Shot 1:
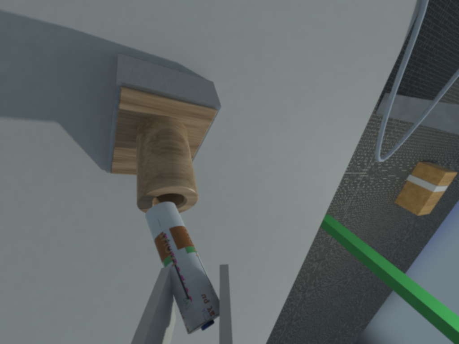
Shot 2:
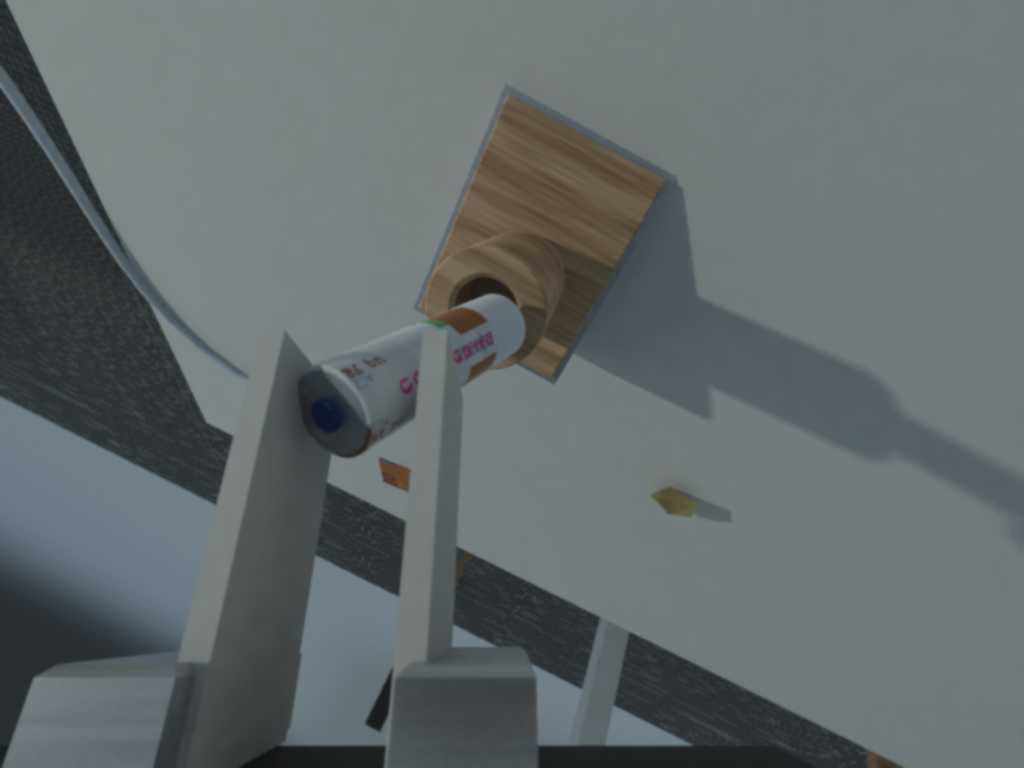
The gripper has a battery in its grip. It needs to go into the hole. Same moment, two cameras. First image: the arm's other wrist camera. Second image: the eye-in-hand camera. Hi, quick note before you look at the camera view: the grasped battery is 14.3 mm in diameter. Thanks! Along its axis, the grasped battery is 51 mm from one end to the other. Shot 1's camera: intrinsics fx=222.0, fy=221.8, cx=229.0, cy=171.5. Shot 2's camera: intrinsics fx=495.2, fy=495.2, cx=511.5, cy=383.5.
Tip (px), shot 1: (160, 210)
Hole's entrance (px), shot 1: (168, 202)
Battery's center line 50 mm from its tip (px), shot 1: (207, 323)
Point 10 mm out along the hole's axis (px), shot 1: (170, 221)
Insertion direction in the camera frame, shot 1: [-0.23, -0.81, 0.54]
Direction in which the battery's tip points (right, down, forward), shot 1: [-0.49, -0.71, 0.50]
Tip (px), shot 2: (497, 325)
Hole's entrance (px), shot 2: (484, 311)
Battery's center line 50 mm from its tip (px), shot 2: (330, 413)
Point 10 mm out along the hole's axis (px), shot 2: (473, 321)
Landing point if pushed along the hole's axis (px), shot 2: (501, 320)
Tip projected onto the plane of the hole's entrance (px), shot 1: (159, 202)
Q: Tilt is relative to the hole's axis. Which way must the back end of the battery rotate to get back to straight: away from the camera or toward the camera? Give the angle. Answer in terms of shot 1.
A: Away from the camera, 4.2°
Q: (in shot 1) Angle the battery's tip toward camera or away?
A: toward
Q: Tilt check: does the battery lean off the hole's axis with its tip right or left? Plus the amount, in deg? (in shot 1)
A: Left, 15.3°
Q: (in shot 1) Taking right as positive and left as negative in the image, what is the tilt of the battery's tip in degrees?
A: -15.3°
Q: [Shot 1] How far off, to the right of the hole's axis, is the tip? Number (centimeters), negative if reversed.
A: -0.4
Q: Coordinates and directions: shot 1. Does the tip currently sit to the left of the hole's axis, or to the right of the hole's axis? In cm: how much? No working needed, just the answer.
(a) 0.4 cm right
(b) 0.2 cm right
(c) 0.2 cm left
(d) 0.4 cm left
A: d
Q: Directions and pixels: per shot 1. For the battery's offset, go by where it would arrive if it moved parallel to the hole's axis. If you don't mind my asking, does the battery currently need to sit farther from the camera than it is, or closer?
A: farther
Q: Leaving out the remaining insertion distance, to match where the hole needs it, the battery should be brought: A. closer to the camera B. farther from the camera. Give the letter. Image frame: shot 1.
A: B
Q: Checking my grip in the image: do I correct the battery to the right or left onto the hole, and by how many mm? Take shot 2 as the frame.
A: Left, 4 mm
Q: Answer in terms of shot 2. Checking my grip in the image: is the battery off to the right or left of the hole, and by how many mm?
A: Right, 4 mm
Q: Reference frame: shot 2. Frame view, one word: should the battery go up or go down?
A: up
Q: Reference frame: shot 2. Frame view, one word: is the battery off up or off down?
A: down
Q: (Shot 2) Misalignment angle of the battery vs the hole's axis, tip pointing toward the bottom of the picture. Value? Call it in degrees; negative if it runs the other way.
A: -1.0
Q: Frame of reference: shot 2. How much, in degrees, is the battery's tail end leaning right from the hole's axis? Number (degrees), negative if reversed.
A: -15.8
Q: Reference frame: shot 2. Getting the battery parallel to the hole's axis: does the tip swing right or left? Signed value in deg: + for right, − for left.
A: -15.8
